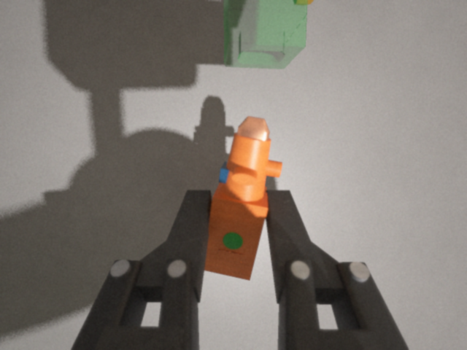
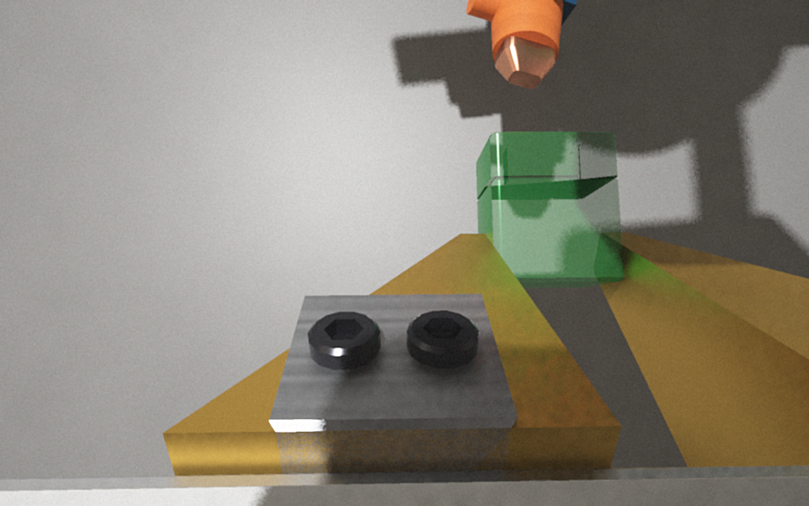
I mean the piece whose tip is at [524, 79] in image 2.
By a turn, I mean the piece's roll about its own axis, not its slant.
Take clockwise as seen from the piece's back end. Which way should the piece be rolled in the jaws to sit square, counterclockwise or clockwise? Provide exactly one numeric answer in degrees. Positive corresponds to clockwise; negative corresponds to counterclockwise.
+6
